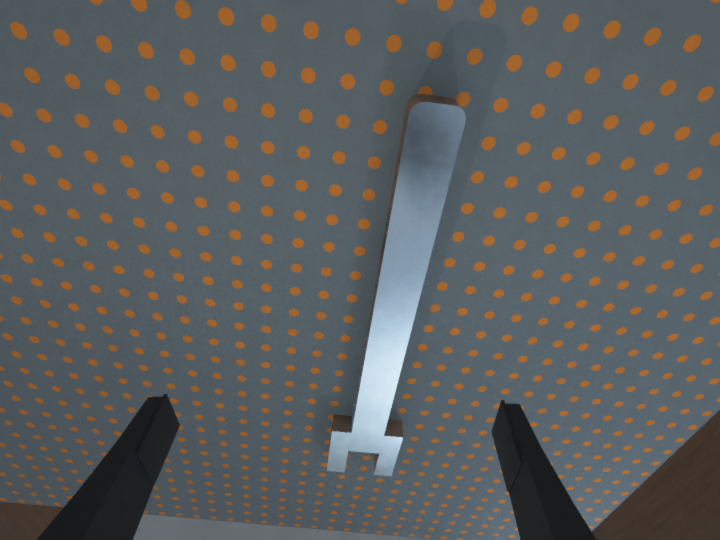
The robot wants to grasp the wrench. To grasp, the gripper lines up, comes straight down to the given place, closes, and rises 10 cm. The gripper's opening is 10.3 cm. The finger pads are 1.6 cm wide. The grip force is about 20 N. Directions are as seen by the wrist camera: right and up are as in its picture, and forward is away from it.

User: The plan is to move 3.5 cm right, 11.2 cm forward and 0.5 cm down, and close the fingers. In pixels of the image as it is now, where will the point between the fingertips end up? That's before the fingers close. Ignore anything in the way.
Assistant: [405, 355]

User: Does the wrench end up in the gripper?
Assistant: Yes
